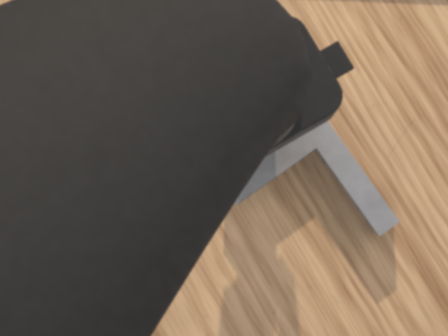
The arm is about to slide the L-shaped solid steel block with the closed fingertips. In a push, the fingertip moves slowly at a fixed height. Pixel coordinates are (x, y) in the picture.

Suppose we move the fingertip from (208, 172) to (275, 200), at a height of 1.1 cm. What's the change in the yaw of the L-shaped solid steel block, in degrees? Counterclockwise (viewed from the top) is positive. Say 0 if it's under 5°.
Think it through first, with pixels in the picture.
In the picture, it goes mostly right.
The center of mass is at (314, 171).
The push's line passes below the center of mass.
Pushing right, below the center of mass, turns it counterclockwise.
Answer: 33
